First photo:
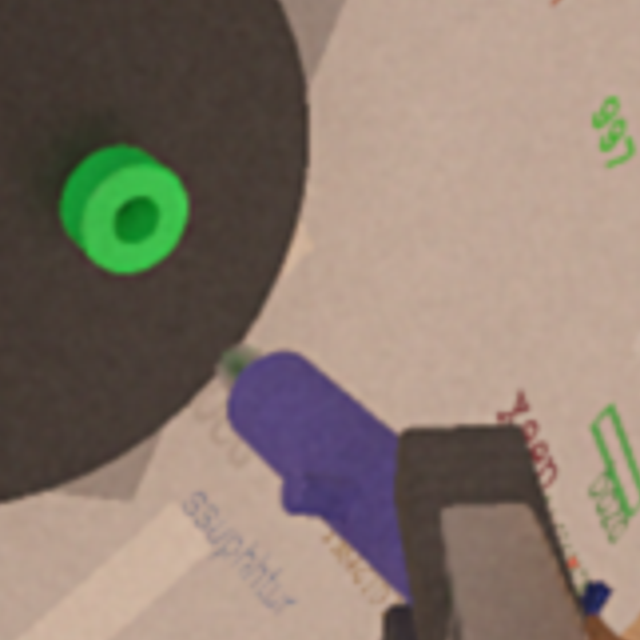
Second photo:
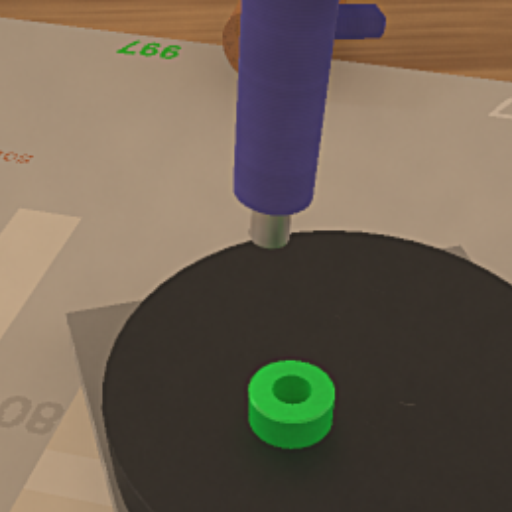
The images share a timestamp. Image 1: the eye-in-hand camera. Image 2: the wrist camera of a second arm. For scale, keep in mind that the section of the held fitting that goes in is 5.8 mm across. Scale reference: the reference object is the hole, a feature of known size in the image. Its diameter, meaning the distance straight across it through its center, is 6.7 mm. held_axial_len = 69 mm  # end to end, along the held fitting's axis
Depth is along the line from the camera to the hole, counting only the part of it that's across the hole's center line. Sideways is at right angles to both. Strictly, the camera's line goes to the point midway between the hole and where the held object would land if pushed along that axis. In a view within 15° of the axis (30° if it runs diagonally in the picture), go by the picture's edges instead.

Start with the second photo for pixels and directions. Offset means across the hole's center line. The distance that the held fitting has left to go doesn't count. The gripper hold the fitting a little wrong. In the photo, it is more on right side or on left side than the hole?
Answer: Left side
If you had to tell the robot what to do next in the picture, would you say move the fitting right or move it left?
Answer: I'd say move it right.
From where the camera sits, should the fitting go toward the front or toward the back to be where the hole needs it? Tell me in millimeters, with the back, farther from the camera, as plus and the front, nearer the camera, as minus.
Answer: -5.0 mm
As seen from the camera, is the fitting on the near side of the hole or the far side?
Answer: far
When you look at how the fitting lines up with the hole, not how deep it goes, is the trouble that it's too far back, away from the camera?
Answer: Yes
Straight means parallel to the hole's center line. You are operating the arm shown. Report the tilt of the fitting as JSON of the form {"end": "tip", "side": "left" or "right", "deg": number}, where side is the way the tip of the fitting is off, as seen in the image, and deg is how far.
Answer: {"end": "tip", "side": "left", "deg": 3}
